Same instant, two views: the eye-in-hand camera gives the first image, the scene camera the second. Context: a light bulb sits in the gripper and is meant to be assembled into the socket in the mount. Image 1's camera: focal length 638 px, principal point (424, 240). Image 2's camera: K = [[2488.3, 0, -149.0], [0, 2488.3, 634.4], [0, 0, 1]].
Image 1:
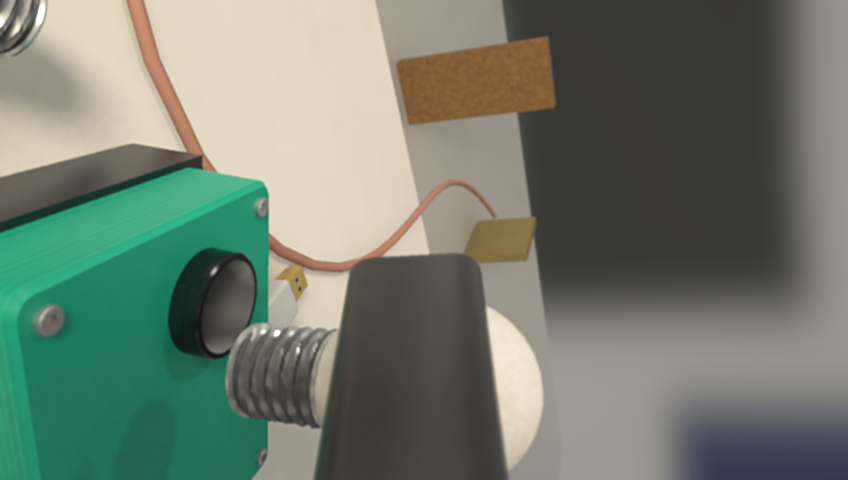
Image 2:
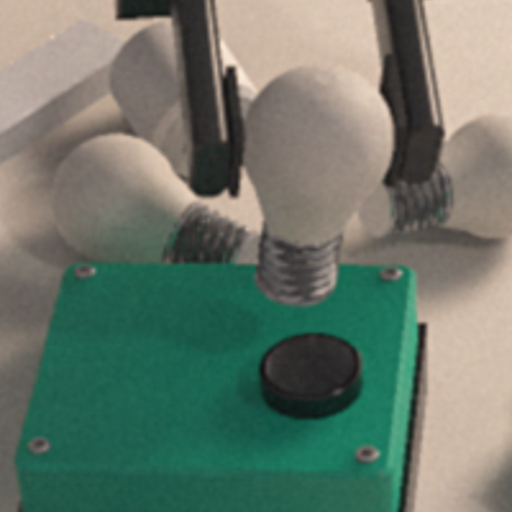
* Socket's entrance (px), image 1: (229, 306)
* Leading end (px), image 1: (251, 369)
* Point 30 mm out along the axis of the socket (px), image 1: (373, 340)
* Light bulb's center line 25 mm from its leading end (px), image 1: (382, 384)
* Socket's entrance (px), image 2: (310, 364)
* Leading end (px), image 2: (294, 282)
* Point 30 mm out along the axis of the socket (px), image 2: (304, 251)
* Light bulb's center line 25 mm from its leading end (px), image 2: (309, 185)
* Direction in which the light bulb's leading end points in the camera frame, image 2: [0.01, 0.68, 0.73]
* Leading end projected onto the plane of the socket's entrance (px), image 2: (296, 326)
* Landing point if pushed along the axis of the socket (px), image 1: (192, 354)
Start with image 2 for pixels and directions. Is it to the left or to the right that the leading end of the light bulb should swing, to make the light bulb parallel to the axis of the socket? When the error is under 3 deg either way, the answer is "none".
Right
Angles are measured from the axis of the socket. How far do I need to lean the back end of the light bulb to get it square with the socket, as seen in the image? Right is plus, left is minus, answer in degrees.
-9.5°
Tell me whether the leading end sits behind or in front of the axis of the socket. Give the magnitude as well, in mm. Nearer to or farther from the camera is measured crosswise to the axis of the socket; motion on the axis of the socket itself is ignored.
12.6 mm behind
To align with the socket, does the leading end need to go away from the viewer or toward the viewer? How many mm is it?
12.6 mm toward
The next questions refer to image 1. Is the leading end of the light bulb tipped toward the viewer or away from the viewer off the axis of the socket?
Away
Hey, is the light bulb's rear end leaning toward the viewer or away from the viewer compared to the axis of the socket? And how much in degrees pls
6.6 deg toward
